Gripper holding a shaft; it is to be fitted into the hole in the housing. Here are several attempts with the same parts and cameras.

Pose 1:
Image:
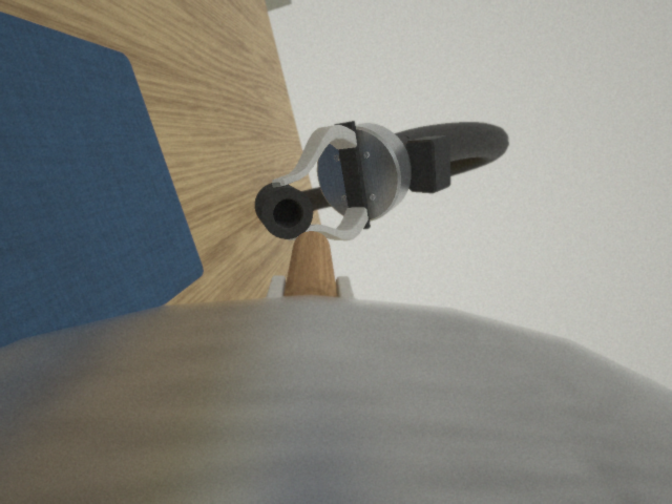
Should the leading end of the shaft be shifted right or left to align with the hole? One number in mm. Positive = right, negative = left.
4
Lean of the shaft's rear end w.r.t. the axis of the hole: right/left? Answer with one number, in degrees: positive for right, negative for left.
-16
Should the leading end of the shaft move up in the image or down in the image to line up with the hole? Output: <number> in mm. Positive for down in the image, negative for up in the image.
-3
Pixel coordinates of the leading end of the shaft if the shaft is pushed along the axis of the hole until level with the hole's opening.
(281, 218)
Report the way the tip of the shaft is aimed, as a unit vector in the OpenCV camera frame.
[-0.06, -0.30, 0.95]

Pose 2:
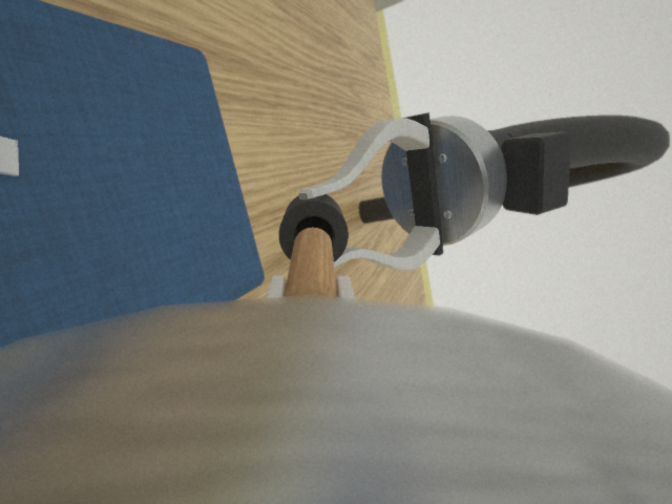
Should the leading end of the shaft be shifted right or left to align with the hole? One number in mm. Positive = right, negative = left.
0
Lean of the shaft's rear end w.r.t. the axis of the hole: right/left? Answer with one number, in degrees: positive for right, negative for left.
-1
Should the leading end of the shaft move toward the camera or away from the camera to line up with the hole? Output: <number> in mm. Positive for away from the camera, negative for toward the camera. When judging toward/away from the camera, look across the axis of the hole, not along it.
-2
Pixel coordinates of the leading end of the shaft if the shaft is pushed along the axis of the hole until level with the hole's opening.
(313, 241)
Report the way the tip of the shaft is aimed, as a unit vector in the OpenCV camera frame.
[-0.05, -0.34, 0.94]

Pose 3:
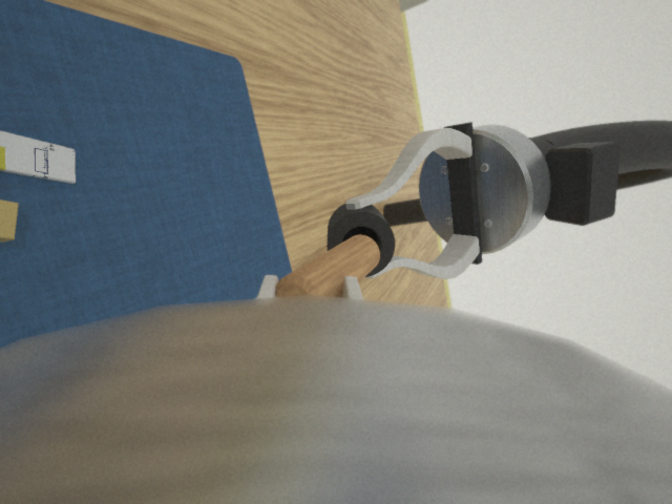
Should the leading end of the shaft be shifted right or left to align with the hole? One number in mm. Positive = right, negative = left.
0
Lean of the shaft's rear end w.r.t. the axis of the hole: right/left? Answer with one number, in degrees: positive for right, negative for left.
-23
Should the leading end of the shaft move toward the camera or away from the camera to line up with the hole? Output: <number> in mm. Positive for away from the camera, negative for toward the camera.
0
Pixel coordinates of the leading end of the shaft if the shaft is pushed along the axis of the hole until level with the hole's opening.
(361, 245)
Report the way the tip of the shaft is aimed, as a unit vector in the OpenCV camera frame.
[0.41, -0.25, 0.88]

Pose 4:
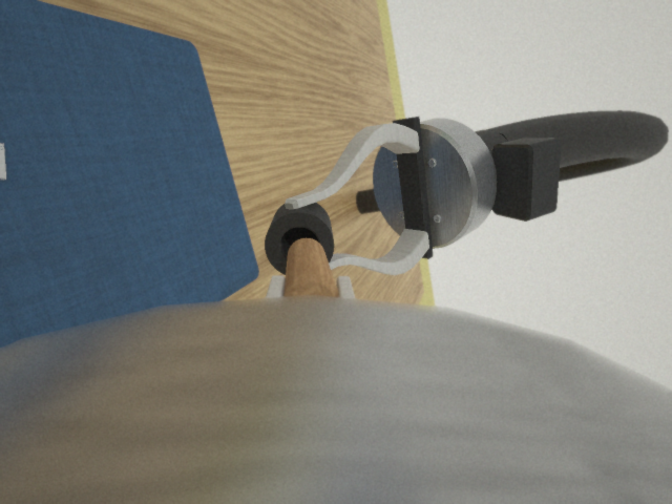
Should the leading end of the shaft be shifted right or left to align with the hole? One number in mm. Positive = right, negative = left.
-3
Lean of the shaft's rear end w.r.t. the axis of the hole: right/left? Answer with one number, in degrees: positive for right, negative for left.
2
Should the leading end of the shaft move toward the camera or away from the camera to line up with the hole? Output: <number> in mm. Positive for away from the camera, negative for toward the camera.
-2
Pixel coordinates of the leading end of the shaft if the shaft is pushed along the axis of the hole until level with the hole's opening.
(306, 251)
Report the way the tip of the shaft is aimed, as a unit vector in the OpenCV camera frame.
[-0.11, -0.22, 0.97]

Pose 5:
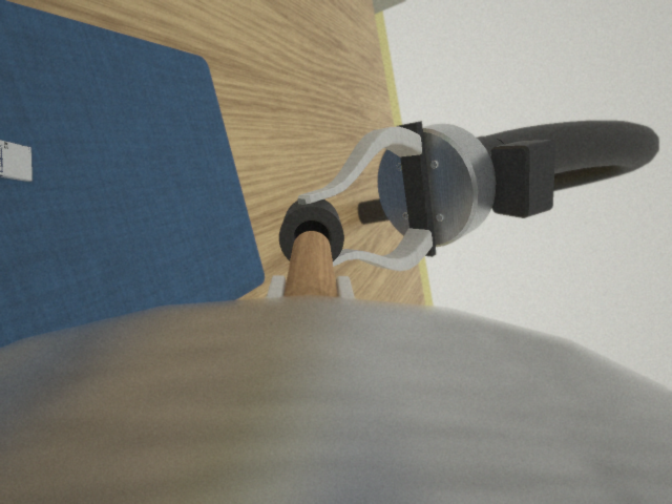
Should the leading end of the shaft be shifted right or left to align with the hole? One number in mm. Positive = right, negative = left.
0
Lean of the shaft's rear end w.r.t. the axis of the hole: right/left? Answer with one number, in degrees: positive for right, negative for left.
0
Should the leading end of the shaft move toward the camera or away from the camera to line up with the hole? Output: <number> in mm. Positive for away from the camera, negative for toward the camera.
0
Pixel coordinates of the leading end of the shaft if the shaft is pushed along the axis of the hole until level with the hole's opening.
(311, 238)
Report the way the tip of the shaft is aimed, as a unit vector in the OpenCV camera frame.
[-0.06, -0.30, 0.95]
